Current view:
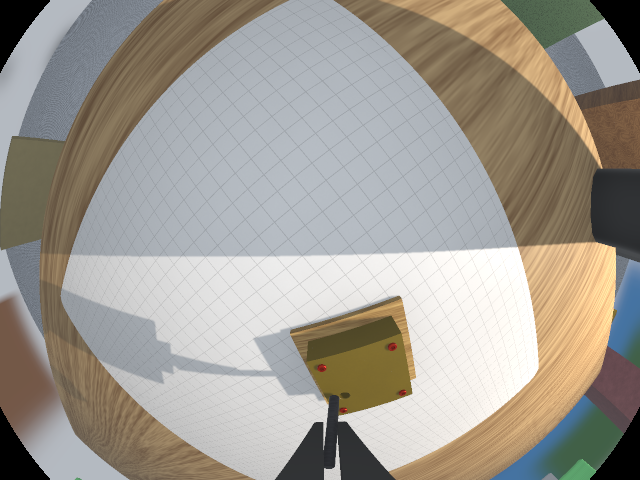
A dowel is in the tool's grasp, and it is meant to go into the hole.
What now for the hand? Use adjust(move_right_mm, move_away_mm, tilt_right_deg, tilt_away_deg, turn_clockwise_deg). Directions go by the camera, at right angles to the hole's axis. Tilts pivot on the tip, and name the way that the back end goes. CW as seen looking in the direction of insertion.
adjust(5.1, 1.5, 6, 0, 0)

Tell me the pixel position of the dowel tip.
(334, 397)

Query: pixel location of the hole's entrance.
(344, 395)

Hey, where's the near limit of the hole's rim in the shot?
(344, 392)

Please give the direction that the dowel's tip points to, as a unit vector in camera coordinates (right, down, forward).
[0.10, -0.19, 0.98]

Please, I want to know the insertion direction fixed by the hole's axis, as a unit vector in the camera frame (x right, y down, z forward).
[0.00, -0.18, 0.98]

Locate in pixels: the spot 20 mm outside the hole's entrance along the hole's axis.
(347, 426)

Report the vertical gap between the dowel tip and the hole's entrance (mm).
1

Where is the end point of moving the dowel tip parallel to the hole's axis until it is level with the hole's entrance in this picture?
(334, 395)

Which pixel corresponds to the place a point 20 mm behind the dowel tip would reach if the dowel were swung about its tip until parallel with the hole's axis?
(336, 428)
